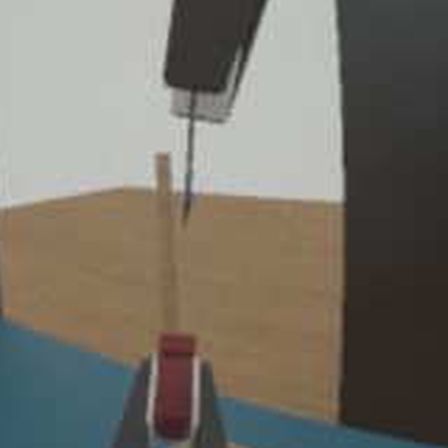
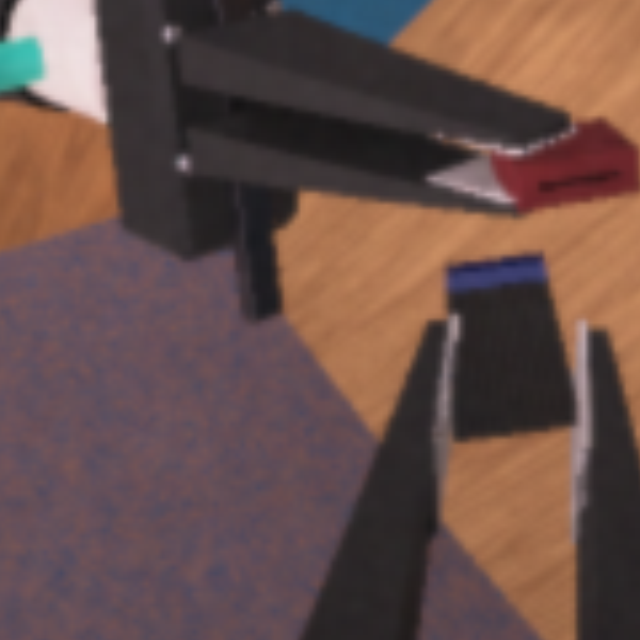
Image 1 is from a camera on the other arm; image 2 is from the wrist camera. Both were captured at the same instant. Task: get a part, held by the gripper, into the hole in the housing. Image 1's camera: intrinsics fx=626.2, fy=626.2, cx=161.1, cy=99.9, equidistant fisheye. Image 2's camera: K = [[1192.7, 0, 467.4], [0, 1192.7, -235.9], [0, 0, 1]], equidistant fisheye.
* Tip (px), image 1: (186, 215)
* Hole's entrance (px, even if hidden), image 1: (176, 348)
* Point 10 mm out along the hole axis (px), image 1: (178, 315)
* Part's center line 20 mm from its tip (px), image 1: (190, 147)
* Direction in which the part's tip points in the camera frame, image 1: [-0.07, 0.86, -0.51]
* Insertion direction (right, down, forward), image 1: [-0.07, 0.74, -0.67]
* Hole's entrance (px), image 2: (581, 181)
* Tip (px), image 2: (493, 261)
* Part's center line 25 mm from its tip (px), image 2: (503, 331)
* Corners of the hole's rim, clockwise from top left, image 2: (540, 183), (622, 170), (622, 177), (540, 191)
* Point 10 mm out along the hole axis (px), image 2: (599, 198)
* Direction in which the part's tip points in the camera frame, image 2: [-0.04, -0.01, 1.00]
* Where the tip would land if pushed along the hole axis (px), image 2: (455, 202)
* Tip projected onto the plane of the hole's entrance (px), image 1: (180, 316)

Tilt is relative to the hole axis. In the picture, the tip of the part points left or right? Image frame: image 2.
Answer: right

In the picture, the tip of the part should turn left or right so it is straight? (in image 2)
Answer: left

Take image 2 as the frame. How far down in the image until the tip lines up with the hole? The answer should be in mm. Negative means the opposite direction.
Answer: -2.1

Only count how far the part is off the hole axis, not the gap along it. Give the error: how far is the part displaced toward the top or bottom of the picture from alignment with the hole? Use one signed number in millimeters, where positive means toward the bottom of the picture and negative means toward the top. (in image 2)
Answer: +2.1 mm

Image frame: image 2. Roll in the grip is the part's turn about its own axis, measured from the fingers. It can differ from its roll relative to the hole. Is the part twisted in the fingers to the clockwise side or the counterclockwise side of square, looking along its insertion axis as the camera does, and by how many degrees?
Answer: the counterclockwise side, 9.5 degrees

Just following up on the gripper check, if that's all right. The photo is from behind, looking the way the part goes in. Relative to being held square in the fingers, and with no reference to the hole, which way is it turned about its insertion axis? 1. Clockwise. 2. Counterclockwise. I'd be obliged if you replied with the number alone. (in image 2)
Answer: 2

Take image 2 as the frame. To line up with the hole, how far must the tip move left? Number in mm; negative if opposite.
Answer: -24.3

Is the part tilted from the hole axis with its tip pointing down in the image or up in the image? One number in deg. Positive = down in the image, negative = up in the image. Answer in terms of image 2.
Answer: -1.1
